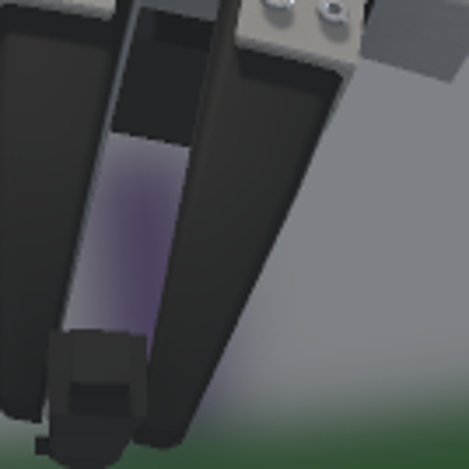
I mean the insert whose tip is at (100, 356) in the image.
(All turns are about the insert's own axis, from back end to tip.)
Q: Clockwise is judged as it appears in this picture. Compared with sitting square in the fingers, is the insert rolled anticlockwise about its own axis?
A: yes
